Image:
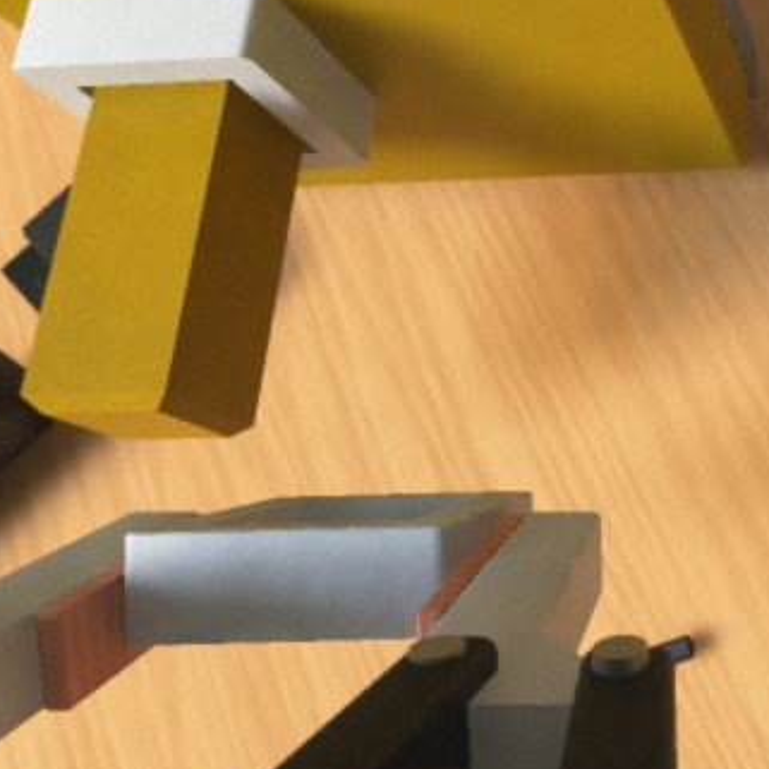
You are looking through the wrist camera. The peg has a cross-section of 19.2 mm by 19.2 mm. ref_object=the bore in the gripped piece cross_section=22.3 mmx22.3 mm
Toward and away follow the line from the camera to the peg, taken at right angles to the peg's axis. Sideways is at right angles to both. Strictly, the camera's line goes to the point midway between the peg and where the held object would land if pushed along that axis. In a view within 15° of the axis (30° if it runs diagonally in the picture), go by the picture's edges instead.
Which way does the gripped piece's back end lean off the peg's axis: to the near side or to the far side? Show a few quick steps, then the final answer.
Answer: If it were straight, the gripped piece would be seen about 82° from end-on
It's seen about 96° from end-on
Its back end leans 96 - 82 = 14° to the far side, so its leading end points to the near side
Answer: far side

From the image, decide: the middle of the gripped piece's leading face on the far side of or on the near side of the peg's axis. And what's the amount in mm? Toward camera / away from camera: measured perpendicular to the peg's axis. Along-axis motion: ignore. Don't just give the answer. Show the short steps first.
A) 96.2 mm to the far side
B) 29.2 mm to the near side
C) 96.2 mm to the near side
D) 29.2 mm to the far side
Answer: Leading end at (351, 509), peg at (140, 426)
Gap along the axis ≈ 13.1 mm
Pushed straight on, it lands at (367, 399)
Its miss has a component of 49.9 px to the near side
Scale that way ≈ 1.71 px/mm
Offset = 49.9 / 1.71 = 29.2 mm
Answer: B

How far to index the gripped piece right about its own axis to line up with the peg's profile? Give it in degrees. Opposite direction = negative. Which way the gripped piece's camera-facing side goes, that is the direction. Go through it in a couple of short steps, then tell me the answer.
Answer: Across its leading end, its midline runs from (207, 513) to (496, 505)
Matched to the peg, that would run from (215, 511) to (491, 507)
So it's rolled about 5° right
Answer: -5

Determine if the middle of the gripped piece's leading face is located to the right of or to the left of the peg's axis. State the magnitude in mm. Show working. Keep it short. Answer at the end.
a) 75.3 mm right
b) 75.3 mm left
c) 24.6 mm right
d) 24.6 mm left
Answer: Leading end at (351, 509), peg at (140, 426)
Gap along the axis ≈ 13.1 mm
Pushed straight on, it lands at (367, 399)
Its miss has a component of 219.7 px right
Scale that way ≈ 8.92 px/mm
Offset = 219.7 / 8.92 = 24.6 mm
Answer: c

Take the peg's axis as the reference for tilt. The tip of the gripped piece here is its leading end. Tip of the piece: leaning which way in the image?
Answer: Left

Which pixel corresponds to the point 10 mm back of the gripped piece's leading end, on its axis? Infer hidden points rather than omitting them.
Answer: (351, 596)

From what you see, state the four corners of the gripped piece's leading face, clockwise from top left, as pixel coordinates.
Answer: (118, 533), (277, 496), (535, 490), (446, 525)

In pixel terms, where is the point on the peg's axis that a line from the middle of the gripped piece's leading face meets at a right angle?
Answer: (118, 527)

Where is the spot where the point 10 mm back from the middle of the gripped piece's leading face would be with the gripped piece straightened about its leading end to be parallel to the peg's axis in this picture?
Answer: (339, 598)
